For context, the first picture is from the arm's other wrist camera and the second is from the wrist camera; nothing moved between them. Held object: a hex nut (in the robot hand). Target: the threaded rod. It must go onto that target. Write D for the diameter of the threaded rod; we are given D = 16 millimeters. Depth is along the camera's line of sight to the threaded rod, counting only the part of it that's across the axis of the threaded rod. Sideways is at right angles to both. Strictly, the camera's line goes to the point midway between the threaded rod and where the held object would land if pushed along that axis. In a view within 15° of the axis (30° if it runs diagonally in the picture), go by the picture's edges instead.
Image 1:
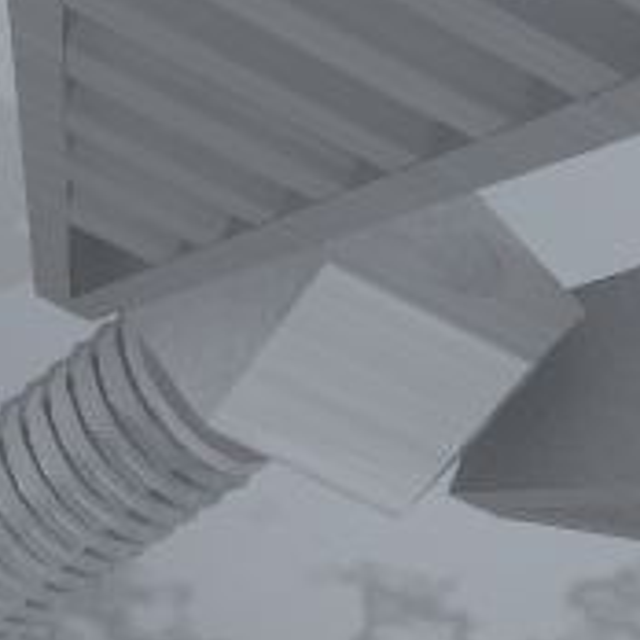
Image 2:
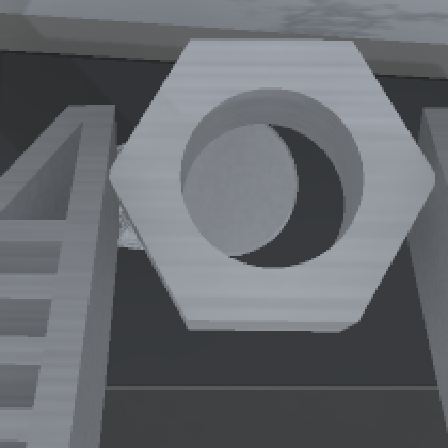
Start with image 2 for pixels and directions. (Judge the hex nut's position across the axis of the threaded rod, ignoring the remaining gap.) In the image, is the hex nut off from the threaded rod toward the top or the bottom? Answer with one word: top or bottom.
bottom
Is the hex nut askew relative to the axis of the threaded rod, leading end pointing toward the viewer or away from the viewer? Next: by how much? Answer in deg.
Away, 13°
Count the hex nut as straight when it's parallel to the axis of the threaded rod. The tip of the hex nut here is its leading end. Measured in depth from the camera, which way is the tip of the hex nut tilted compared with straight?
Away from the camera
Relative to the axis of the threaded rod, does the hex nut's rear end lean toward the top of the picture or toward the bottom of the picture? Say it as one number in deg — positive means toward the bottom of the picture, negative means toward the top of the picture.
-10
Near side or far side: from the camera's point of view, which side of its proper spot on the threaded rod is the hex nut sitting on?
Far side
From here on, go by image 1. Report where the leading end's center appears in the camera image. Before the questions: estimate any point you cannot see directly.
[283, 372]
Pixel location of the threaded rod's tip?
[207, 378]
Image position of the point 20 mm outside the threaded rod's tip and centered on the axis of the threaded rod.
[434, 211]
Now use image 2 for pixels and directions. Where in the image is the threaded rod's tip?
[229, 182]
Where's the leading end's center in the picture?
[263, 202]
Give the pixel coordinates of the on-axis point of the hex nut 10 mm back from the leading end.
[269, 183]
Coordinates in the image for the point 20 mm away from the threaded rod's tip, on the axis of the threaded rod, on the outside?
[290, 173]
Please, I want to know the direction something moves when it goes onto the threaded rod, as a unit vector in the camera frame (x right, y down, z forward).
[-0.22, 0.08, 0.97]
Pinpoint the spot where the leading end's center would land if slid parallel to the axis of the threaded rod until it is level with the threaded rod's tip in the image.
[248, 203]
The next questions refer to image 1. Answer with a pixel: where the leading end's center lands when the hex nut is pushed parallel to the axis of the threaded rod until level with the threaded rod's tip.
[226, 413]
